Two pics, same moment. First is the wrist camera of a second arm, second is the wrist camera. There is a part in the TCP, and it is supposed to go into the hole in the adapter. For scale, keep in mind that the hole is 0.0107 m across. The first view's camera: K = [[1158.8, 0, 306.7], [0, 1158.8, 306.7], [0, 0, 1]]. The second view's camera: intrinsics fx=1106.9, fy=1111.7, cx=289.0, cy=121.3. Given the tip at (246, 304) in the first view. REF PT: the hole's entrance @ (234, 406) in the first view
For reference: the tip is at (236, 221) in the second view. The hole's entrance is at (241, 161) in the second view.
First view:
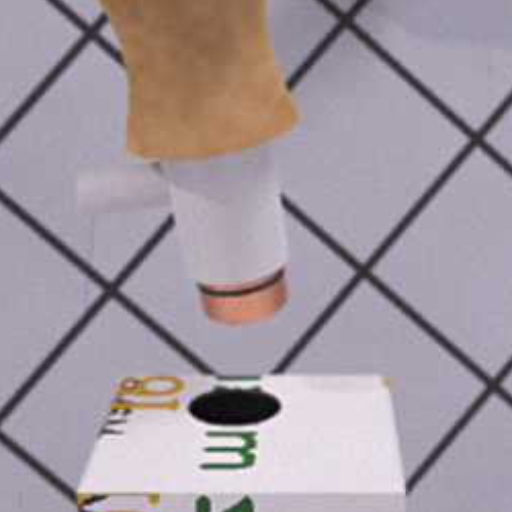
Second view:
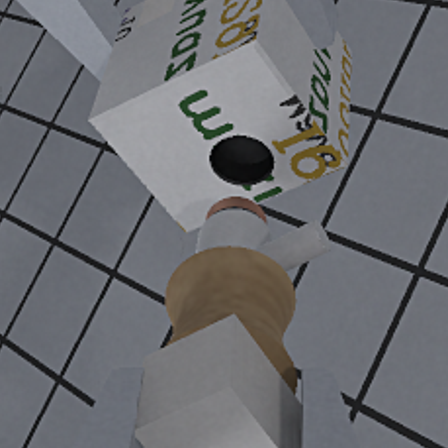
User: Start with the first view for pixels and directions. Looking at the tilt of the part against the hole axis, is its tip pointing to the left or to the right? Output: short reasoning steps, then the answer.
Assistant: Tip at (246, 304)
30 mm back along its center line: (199, 62)
If it were straight, that would be at (241, 53)
The difference has a component of 42.3 px to the left
At about 9.02 px/mm, that's 42.3 / 9.02 = 4.7 mm
Its back end leans asin(4.7 / 30) = 9° that way, so its tip points to the right
Final answer: Right

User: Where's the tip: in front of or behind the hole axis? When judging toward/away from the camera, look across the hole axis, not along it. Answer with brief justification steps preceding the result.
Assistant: The first view: tip at (246, 304), hole at (234, 406)
The second view: tip at (236, 221), hole at (241, 161)
Let g be the gap along the axis, d the offset away from the first view's camera, and s the offset to the right in the first view
s ≈ 1.7 mm
In the first view it looks 12.3 mm out along the axis: 0.91 g + 0.42 d = 12.3
In the second view it looks 0.6 mm across the axis (right is positive): 0.68 d - 0.73 s = 0.6
Solving: g = 12.3 mm, d = 2.7 mm
Final answer: Behind

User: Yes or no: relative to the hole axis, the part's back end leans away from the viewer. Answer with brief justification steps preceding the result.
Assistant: If it were straight, the part would be seen about 70° from end-on
It's seen about 64° from end-on
Its back end leans 70 - 64 = 6° toward the viewer, so its tip points away from the viewer
Final answer: No

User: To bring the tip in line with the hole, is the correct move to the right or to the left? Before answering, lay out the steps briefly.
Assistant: Tip at (246, 304), hole at (234, 406)
Gap along the axis ≈ 12.3 mm
Pushed straight in, it lands at (248, 397)
Its miss has a component of 13.5 px to the right
Scale that way ≈ 8.1 px/mm
Offset = 13.5 / 8.1 = 1.7 mm
Final answer: Left
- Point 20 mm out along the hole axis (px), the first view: (231, 250)
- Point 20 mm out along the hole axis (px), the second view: (229, 239)
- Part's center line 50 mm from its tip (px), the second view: (221, 429)
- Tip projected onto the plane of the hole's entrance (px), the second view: (243, 174)

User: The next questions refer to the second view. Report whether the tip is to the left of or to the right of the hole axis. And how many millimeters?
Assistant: Right, 0.6 mm

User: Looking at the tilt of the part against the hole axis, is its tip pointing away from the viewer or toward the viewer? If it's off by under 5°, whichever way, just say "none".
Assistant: Away

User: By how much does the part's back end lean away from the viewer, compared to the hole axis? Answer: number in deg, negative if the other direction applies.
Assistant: -11
